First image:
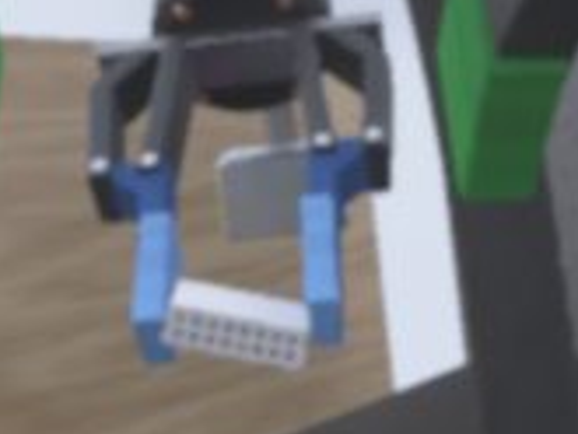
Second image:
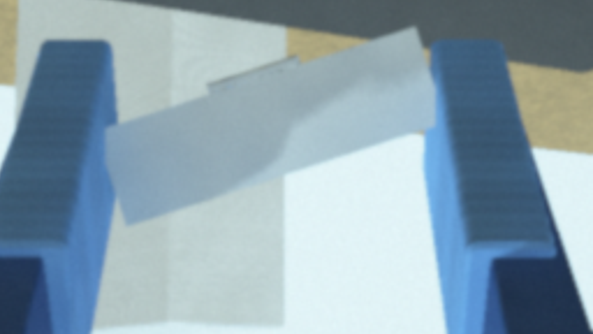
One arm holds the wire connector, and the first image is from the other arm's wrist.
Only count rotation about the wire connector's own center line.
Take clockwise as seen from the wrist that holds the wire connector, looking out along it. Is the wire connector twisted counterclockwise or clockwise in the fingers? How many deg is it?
Counterclockwise, 18°
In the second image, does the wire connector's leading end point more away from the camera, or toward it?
Away
